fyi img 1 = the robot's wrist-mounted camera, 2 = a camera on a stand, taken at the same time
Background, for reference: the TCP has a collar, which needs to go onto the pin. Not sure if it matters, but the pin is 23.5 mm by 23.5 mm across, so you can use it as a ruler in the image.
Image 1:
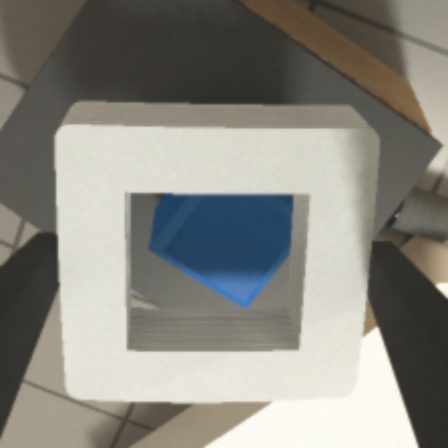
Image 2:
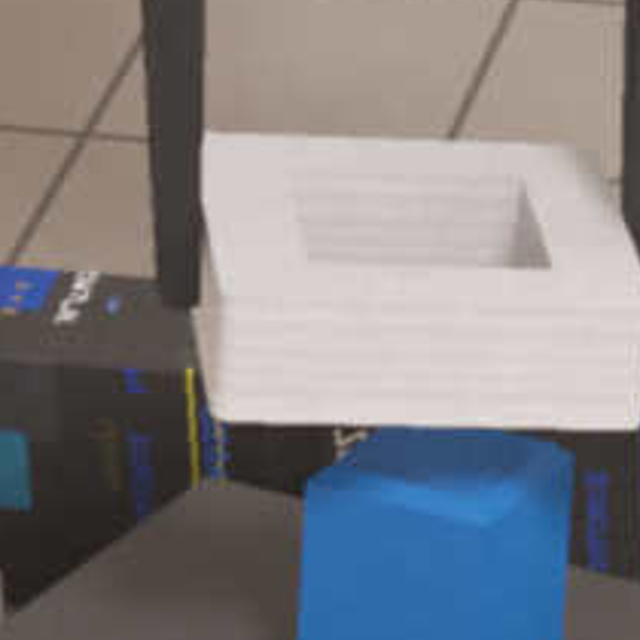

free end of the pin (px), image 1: (232, 240)
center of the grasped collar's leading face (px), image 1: (211, 238)
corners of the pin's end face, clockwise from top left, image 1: (219, 174), (302, 227), (244, 301), (162, 251)
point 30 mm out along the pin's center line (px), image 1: (239, 310)
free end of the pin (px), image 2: (442, 453)
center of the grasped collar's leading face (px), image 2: (406, 338)
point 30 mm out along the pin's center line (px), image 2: (455, 217)
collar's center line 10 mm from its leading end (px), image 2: (413, 260)
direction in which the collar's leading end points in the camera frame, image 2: [-0.12, 0.94, 0.33]
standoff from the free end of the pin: 12.5 mm
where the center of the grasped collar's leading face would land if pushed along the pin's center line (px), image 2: (400, 435)
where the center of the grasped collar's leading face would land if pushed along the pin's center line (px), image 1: (210, 214)

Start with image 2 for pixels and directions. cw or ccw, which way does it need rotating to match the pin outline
cw

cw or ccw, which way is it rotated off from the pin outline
ccw

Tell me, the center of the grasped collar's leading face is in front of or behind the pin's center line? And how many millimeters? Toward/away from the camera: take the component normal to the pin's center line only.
4.7 mm behind

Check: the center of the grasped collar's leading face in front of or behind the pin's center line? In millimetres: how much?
4.7 mm behind

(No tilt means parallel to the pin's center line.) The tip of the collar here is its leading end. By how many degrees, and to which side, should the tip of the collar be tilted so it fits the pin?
2° to the right

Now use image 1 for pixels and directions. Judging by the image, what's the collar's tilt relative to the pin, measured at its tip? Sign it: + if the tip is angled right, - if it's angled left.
-2°

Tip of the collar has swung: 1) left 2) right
1
